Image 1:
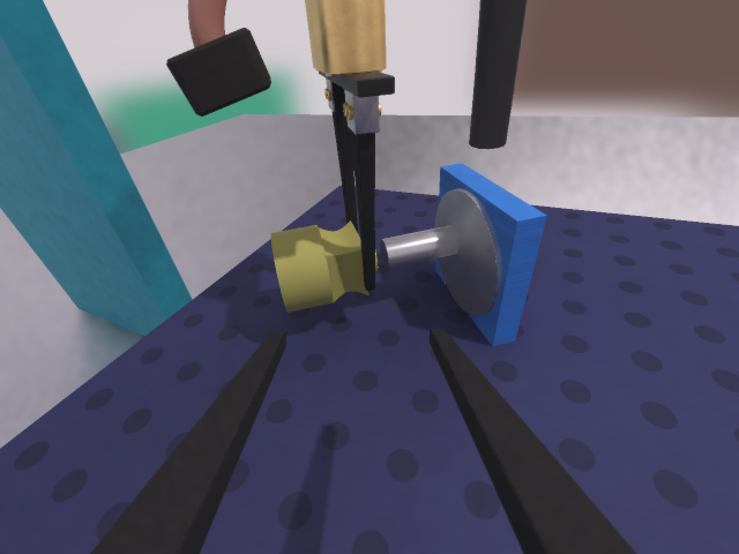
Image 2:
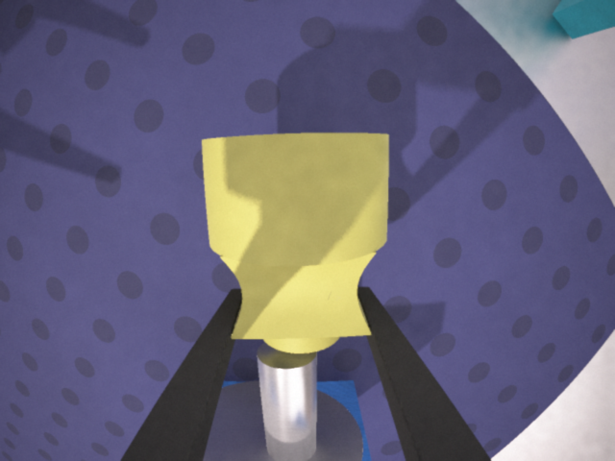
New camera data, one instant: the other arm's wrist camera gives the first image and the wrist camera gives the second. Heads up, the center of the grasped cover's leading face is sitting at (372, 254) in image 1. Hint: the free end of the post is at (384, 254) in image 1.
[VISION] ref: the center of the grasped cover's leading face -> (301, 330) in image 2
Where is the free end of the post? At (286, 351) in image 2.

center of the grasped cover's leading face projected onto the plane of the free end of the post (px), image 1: (382, 252)
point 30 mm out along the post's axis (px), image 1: (340, 263)
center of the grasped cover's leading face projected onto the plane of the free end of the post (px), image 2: (301, 348)
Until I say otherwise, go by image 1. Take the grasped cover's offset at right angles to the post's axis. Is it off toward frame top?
Yes
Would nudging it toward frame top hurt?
Yes
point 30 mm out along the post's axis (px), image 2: (283, 268)
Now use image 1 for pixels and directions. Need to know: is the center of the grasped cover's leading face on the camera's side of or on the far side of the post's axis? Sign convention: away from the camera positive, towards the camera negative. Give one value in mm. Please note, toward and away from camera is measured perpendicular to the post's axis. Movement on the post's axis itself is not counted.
5
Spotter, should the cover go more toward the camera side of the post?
Yes
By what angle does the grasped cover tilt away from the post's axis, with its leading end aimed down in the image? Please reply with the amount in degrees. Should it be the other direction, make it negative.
0.6
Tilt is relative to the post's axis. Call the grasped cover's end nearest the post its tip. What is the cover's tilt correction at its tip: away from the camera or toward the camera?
The tip needs 1.5° toward the camera.
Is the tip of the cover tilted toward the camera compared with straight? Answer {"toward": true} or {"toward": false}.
{"toward": false}
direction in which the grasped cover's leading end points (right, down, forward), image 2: [0.02, 0.97, 0.26]
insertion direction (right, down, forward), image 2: [0.01, 0.97, 0.24]
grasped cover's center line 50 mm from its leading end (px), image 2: (296, 178)
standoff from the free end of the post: 7 mm
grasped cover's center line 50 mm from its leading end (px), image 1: (299, 269)
